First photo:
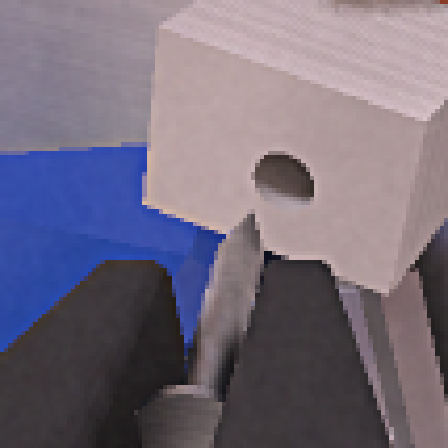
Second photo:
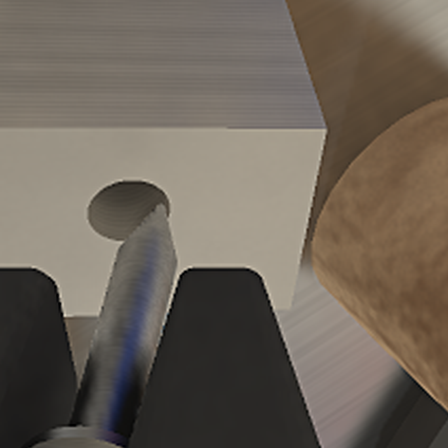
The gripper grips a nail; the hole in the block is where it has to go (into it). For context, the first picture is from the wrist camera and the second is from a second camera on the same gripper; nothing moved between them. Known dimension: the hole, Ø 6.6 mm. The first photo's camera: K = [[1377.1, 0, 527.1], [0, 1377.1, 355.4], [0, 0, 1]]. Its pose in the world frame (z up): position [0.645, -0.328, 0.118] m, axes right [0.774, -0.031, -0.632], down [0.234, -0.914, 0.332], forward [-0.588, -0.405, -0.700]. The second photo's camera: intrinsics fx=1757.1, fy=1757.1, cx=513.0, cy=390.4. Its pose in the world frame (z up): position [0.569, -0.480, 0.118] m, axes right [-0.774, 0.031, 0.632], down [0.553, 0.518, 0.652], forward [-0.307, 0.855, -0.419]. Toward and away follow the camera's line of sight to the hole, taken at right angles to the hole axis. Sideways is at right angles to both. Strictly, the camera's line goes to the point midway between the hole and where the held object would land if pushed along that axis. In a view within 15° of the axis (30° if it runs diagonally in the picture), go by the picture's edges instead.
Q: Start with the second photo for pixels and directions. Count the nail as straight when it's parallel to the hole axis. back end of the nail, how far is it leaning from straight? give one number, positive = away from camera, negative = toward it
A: -9°

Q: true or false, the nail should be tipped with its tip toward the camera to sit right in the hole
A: true

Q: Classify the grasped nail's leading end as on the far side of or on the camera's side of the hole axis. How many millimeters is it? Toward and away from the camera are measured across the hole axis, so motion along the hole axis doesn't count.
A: Camera's side, 2.4 mm

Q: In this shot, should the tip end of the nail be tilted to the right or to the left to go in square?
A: It should be tilted to the left.

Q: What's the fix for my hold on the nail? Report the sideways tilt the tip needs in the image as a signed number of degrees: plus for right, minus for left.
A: -16°

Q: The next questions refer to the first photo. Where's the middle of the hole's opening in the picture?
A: (283, 182)

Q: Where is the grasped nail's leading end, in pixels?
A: (251, 213)

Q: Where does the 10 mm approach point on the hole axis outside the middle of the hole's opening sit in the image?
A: (239, 226)

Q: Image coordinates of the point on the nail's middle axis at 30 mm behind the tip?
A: (197, 423)

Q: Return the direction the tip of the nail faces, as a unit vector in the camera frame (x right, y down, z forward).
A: [0.00, -0.66, 0.75]

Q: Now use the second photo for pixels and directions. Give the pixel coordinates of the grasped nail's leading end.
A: (160, 207)

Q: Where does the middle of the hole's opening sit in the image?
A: (129, 211)

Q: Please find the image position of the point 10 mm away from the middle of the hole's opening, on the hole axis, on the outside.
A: (147, 299)

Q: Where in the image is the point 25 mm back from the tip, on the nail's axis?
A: (105, 422)

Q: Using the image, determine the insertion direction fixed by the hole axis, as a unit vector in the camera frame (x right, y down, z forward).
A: [-0.28, -0.74, 0.62]

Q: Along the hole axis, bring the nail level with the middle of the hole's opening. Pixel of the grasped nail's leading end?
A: (155, 183)

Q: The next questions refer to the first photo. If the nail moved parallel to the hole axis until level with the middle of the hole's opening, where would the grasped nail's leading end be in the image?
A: (263, 201)
